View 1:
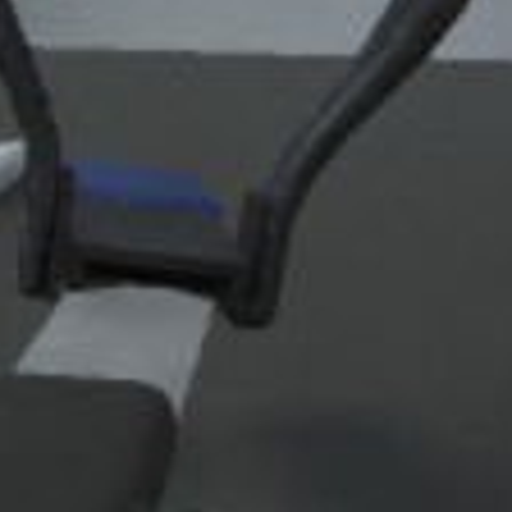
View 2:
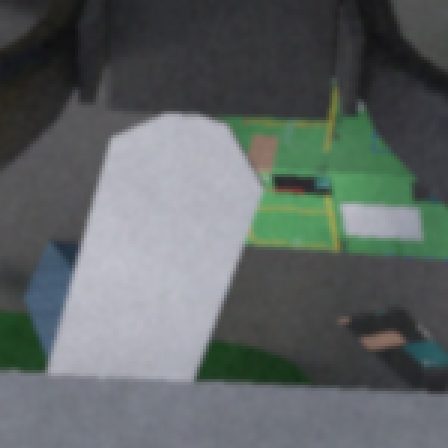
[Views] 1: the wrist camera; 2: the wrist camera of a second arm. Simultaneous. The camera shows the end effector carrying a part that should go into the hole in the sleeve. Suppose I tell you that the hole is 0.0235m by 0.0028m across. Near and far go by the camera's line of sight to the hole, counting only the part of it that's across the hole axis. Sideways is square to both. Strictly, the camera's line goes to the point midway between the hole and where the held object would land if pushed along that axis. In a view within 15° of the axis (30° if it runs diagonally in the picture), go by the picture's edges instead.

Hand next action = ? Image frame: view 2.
Swing the part's tail end 13 degrees right, pivoting on its tip. Turn it 8 degrees clockwise, as seen from its tail end. Shift the part 2.1 mm right and 1.1 mm toward the camera. Then guide it straight in.
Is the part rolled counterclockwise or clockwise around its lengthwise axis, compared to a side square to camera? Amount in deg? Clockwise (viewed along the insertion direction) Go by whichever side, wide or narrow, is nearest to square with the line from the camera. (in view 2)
clockwise, 1 degree
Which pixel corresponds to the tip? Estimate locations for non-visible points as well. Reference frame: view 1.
(146, 289)
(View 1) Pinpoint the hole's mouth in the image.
(157, 278)
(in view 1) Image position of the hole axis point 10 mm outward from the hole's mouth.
(165, 295)
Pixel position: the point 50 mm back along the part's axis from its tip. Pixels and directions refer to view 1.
(97, 386)
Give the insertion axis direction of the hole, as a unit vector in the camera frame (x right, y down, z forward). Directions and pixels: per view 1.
[0.00, -0.32, 0.95]
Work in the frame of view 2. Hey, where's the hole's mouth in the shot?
(218, 98)
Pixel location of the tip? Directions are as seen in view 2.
(202, 115)
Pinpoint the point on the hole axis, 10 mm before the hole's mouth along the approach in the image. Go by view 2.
(216, 159)
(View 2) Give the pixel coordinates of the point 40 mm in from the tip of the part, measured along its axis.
(135, 322)
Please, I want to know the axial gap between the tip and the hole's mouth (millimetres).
3.7 mm
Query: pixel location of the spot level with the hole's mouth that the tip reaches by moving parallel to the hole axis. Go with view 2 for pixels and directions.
(203, 92)
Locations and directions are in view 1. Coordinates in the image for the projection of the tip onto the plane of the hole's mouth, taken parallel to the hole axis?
(143, 283)
